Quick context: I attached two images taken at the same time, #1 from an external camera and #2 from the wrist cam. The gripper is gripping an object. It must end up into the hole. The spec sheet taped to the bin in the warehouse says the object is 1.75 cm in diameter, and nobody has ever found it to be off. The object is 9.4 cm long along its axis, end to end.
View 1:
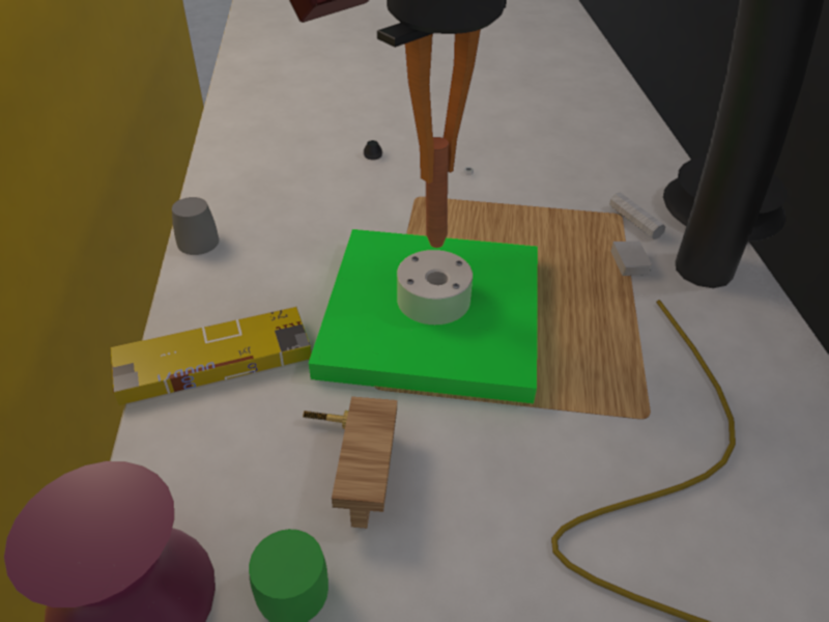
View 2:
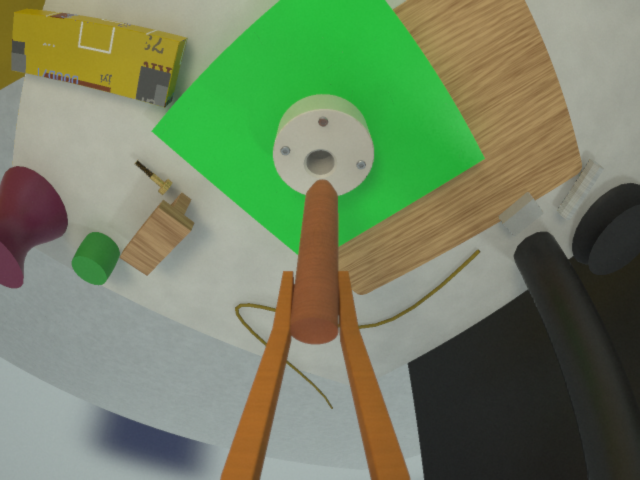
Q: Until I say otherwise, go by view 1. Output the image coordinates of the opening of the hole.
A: (437, 277)

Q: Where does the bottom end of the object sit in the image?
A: (436, 243)

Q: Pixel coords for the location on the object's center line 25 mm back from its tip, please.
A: (436, 219)

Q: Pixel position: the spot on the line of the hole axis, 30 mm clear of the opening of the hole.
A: (438, 249)

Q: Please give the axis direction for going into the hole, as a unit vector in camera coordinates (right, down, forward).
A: [-0.02, 0.73, 0.68]

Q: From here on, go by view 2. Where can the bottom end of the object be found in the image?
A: (322, 187)

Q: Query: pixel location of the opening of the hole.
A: (320, 163)

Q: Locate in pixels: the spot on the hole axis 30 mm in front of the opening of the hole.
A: (321, 189)

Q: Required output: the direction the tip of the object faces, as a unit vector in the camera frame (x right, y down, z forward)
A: [0.04, -0.66, 0.75]

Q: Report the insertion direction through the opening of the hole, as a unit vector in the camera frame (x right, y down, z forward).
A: [0.00, -0.67, 0.74]

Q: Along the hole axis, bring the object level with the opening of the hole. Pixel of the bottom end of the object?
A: (321, 159)

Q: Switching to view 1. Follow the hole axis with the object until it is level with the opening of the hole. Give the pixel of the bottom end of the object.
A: (435, 274)

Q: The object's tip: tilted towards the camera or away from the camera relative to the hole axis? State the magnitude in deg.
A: 1° away

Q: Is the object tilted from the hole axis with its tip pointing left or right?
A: right

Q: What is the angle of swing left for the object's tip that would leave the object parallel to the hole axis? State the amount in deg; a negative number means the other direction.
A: 2
